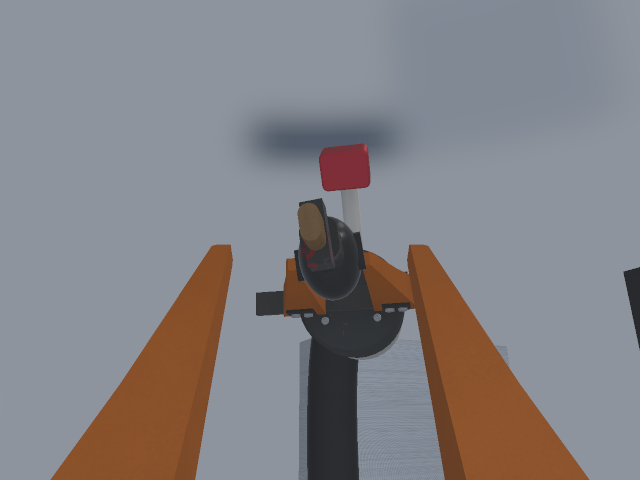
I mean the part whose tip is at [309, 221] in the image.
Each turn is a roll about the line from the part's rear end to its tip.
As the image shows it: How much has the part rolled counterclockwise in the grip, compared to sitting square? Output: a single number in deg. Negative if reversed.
5.9
